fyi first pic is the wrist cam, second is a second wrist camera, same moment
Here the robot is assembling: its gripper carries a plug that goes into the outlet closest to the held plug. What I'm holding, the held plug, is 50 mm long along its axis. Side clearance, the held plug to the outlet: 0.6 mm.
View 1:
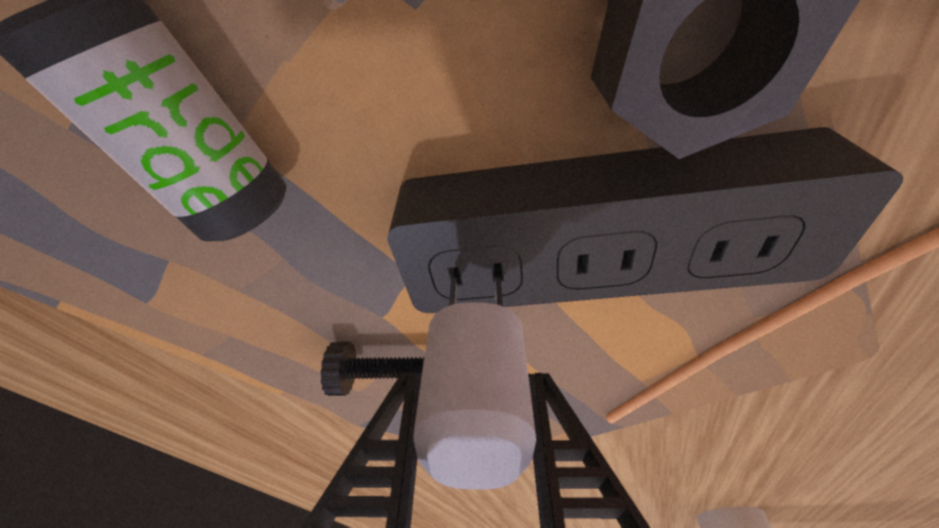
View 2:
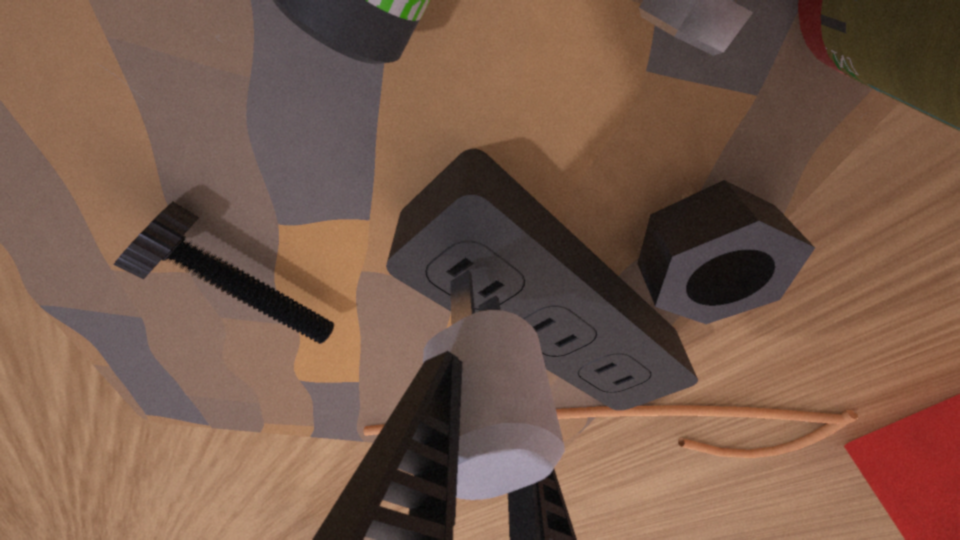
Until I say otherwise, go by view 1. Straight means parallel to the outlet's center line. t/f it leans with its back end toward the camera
true

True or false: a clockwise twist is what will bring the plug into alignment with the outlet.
False
